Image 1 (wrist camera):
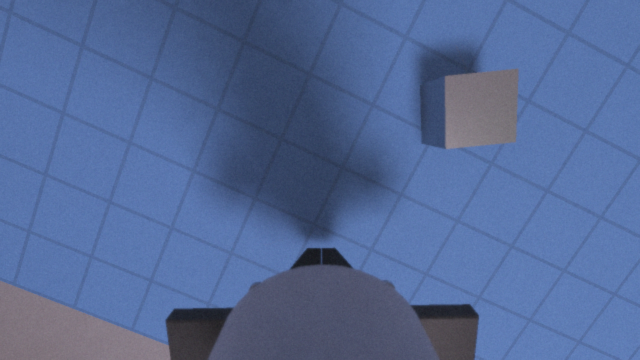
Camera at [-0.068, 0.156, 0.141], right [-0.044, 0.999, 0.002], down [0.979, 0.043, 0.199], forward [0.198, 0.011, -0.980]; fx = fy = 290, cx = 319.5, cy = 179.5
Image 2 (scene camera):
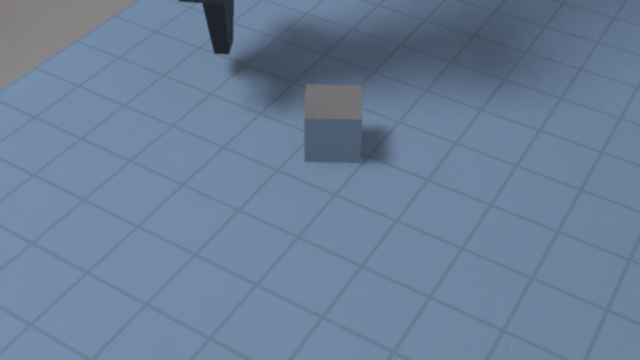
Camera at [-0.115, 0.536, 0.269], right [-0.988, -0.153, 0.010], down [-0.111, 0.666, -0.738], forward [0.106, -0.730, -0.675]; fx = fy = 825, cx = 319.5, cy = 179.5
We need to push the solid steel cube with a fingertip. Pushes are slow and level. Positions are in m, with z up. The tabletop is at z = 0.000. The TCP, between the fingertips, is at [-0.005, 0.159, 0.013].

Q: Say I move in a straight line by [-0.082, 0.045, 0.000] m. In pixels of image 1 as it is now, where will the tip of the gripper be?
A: [435, 79]

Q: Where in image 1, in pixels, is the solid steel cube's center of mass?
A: [463, 111]

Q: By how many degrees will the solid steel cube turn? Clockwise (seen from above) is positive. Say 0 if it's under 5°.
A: 26
